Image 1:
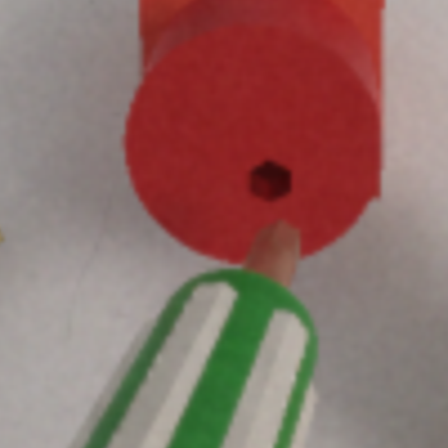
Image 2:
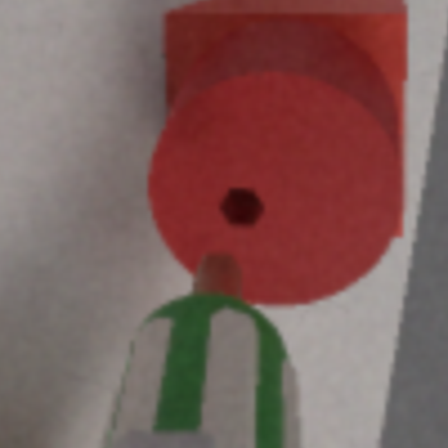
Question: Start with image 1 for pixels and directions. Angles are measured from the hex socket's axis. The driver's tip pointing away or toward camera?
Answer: away
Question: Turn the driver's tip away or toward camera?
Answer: toward
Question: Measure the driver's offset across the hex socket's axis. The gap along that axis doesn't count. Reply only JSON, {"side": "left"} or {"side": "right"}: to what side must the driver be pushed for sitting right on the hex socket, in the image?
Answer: {"side": "left"}
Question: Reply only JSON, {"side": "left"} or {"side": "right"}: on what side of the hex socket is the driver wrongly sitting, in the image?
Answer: {"side": "right"}
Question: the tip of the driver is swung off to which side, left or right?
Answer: right
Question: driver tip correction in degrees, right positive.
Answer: -7
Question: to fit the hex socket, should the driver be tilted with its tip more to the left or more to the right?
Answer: left
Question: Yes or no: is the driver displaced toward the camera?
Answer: No
